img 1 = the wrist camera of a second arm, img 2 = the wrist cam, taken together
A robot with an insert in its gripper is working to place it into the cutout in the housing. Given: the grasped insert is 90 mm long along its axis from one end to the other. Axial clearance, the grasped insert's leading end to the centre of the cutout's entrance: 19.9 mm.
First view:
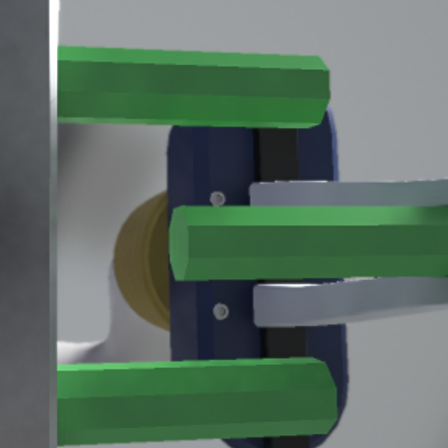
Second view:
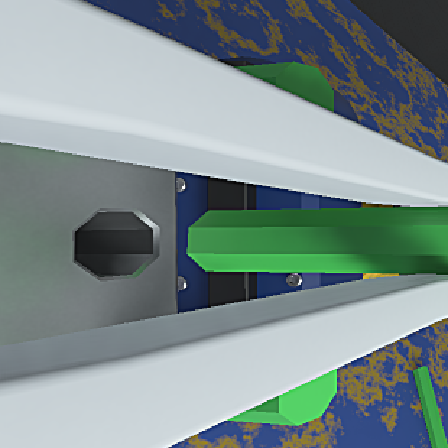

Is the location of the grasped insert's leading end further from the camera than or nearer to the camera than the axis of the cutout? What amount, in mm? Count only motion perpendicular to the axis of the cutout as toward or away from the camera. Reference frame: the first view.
4.3 mm nearer

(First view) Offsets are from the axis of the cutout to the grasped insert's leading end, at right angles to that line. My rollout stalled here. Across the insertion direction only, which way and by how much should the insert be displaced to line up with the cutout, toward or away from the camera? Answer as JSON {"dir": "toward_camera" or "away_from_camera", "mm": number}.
{"dir": "away_from_camera", "mm": 4.3}

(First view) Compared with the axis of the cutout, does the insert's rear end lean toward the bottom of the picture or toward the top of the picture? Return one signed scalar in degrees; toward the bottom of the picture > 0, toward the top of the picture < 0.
0

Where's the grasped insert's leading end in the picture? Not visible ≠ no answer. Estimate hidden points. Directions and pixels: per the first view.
[178, 243]

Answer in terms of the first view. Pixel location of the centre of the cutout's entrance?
[53, 242]

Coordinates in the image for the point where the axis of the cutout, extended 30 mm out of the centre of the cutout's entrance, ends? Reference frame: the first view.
[229, 242]

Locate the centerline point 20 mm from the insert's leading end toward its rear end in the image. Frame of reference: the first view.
[295, 242]

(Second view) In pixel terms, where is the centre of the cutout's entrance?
[118, 243]

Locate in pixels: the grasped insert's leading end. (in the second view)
[220, 240]

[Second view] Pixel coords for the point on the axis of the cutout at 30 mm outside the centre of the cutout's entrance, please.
[239, 242]

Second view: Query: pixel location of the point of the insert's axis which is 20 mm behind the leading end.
[302, 240]

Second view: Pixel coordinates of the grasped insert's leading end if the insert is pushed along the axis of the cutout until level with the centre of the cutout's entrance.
[144, 241]

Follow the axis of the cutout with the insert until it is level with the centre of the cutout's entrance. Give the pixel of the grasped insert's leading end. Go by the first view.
[54, 243]
